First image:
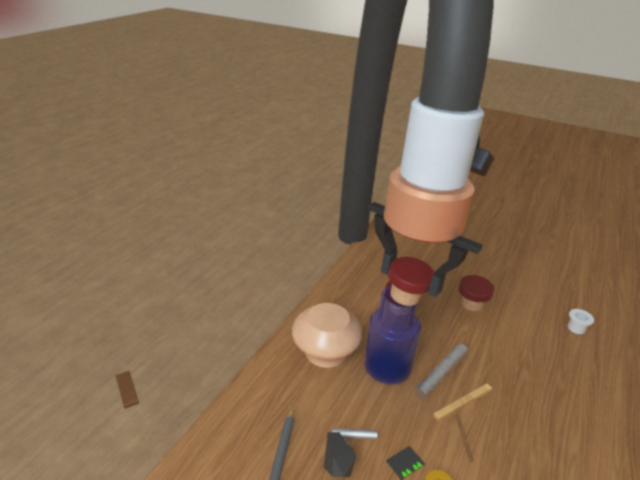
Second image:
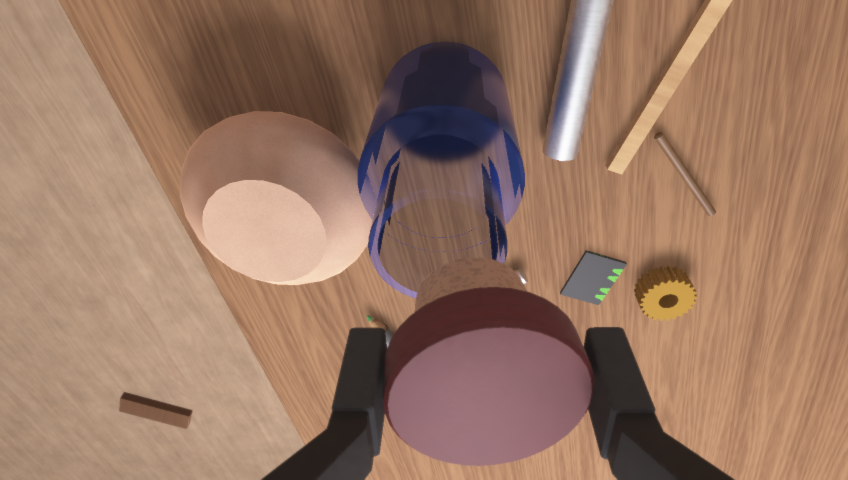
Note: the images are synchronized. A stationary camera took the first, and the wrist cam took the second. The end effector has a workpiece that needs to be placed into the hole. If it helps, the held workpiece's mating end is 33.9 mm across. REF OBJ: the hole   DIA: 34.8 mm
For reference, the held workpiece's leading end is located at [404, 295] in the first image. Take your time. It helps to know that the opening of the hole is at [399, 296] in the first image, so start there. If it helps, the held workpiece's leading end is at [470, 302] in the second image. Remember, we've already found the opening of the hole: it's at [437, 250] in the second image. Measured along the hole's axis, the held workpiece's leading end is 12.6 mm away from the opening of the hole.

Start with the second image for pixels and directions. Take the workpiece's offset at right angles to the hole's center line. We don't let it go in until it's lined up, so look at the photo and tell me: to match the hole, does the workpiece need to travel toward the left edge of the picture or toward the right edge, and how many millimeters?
Toward the left edge, 10 mm
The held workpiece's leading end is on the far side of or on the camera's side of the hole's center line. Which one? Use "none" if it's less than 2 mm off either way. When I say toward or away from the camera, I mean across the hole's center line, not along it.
Far side
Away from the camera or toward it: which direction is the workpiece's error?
Away from the camera.
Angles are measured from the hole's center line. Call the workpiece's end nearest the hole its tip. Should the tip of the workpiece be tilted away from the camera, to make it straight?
No
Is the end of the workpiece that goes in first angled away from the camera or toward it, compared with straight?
away
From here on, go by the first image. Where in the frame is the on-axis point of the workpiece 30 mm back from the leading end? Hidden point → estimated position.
[411, 273]
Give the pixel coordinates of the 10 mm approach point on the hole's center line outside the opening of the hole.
[401, 289]
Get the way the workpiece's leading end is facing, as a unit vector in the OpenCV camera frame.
[-0.14, 0.81, 0.57]
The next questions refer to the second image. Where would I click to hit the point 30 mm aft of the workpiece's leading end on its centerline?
[486, 386]
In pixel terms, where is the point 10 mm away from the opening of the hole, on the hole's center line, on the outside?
[436, 272]
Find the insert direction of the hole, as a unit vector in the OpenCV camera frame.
[0.05, -0.58, 0.81]
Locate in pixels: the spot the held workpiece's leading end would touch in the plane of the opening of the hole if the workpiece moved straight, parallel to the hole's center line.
[469, 274]
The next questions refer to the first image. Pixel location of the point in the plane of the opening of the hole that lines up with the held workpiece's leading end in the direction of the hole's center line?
[403, 304]
